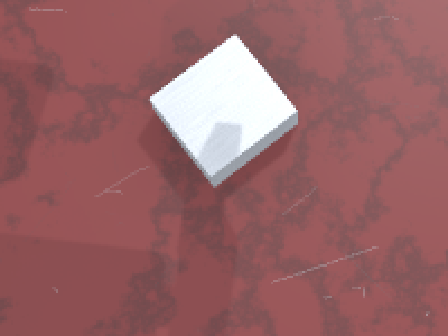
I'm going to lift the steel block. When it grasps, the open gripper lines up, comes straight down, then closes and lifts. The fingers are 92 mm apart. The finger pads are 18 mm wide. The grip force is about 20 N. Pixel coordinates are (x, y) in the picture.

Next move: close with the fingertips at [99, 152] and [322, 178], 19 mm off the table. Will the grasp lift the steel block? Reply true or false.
false
